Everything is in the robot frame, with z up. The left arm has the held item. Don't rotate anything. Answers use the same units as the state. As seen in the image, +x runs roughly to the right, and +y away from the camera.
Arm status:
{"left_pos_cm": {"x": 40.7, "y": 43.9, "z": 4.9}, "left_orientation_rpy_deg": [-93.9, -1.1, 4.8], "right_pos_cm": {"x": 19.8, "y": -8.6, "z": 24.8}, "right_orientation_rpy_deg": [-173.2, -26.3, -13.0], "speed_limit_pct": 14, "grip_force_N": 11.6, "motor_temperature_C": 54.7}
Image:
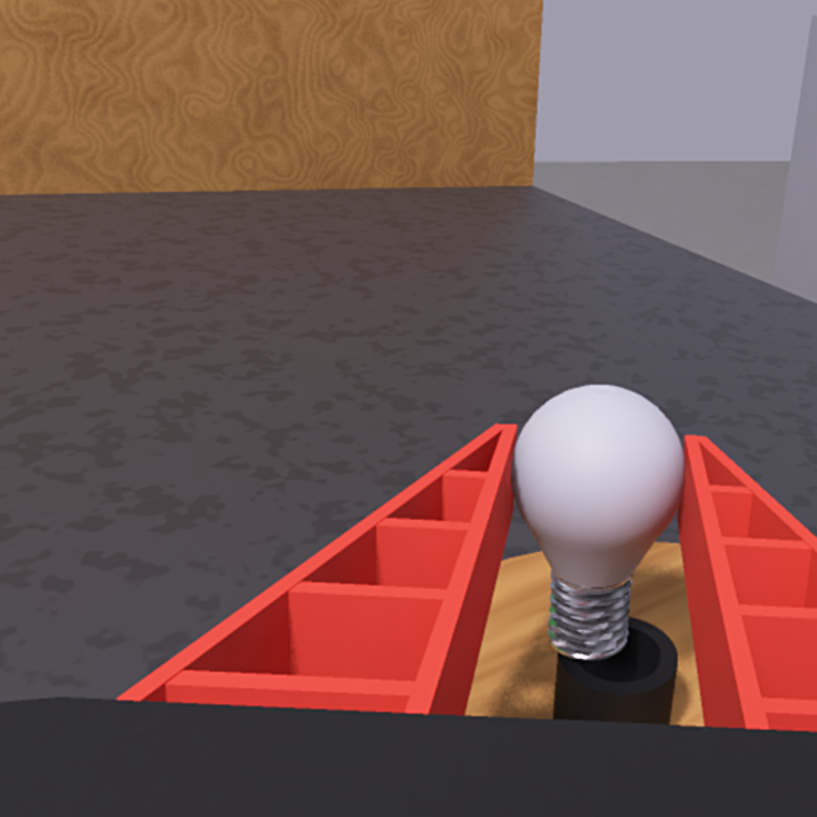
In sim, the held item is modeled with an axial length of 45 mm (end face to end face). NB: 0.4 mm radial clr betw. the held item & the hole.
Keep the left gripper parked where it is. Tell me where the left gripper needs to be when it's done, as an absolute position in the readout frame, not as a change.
{"x": 40.7, "y": 43.9, "z": 4.9}
